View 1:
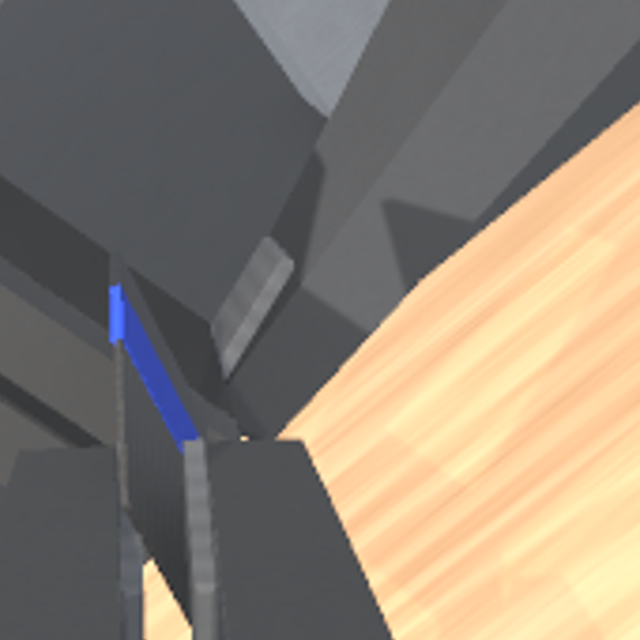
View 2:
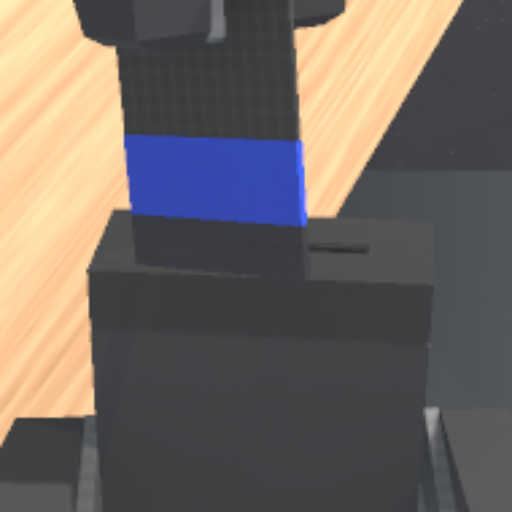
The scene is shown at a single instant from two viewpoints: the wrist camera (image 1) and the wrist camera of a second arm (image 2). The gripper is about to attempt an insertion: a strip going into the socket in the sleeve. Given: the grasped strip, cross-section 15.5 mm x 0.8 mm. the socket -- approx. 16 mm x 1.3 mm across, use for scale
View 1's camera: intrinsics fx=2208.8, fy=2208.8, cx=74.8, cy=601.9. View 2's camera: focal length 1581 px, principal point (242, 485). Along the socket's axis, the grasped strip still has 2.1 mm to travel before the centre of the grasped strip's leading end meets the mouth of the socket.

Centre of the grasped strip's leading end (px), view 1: (159, 340)
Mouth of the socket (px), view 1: (42, 413)
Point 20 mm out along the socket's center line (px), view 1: (53, 548)
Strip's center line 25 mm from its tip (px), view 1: (174, 579)
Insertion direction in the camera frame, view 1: [-0.05, -0.50, 0.87]
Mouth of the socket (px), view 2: (265, 244)
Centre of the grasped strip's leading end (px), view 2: (220, 271)
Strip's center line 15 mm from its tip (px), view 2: (204, 66)
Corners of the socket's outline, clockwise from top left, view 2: (168, 237), (365, 245), (364, 252), (166, 244)
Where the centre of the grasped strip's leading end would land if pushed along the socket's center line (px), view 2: (220, 297)
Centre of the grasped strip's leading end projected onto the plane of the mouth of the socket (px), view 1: (156, 328)
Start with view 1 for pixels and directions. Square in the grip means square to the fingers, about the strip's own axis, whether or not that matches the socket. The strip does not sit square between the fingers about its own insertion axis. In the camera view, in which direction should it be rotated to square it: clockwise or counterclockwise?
Clockwise
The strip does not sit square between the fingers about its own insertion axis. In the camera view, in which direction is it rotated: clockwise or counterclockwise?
Counterclockwise
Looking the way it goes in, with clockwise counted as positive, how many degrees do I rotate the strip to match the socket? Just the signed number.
-28
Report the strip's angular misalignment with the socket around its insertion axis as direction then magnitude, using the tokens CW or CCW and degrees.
CW 28
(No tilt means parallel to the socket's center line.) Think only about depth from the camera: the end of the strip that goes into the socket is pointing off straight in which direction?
Toward the camera
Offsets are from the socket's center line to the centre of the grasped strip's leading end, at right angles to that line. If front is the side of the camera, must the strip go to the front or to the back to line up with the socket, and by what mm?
To the back, 5 mm.
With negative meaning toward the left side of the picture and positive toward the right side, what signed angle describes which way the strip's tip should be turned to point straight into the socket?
-4°
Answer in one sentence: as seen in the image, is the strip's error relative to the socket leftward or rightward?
Its error is rightward.
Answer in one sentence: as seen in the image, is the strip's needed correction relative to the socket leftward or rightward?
Its needed correction is leftward.
